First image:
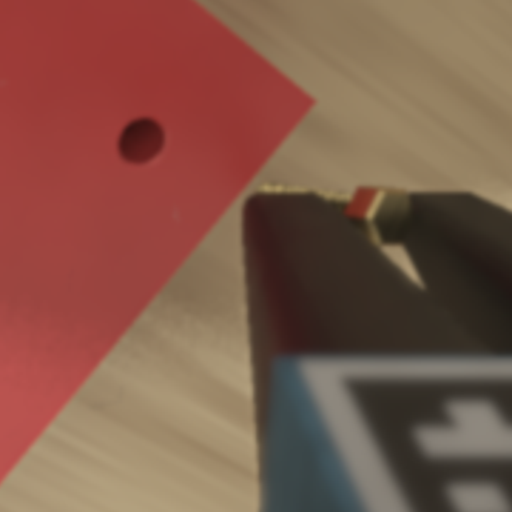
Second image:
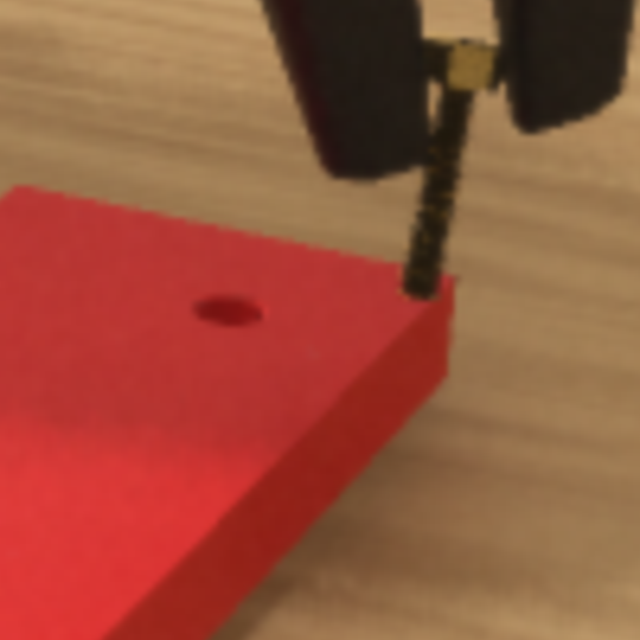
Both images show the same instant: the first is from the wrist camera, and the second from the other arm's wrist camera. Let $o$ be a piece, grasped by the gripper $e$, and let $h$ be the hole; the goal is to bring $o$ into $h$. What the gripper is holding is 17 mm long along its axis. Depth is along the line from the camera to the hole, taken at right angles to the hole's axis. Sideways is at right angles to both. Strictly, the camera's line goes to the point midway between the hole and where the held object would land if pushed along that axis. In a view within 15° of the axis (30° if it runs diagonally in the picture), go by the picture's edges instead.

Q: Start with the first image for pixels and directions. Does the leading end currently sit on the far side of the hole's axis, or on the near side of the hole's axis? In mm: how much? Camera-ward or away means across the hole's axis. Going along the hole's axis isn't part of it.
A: 12.1 mm to the far side
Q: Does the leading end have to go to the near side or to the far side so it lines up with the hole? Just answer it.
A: near side
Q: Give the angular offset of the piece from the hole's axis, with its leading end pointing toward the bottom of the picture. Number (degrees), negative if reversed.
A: 20
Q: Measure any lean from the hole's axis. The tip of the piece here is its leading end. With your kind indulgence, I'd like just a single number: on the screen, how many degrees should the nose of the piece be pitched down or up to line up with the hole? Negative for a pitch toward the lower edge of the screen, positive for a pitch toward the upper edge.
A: +20°
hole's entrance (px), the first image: (143, 142)
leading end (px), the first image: (265, 198)
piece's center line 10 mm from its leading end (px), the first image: (338, 209)
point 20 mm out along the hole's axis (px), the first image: (237, 232)
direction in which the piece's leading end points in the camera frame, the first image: [-0.41, -0.03, 0.91]
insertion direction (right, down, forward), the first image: [-0.22, -0.32, 0.92]
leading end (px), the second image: (418, 298)
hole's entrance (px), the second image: (229, 309)
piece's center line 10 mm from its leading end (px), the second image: (447, 144)
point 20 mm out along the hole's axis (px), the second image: (243, 16)
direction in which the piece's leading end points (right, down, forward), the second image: [-0.16, 0.94, 0.30]
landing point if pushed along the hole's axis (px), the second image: (415, 331)
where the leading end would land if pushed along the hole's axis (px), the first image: (253, 188)
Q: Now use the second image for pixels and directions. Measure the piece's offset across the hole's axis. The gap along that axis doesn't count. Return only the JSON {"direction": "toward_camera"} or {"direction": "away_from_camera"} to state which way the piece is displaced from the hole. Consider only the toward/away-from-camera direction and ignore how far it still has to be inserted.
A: {"direction": "toward_camera"}
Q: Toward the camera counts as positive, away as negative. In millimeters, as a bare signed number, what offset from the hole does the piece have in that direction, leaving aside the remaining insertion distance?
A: 1.8
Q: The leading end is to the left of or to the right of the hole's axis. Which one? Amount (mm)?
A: 12.5 mm right
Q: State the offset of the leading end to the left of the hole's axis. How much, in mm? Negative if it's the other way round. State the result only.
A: -12.5
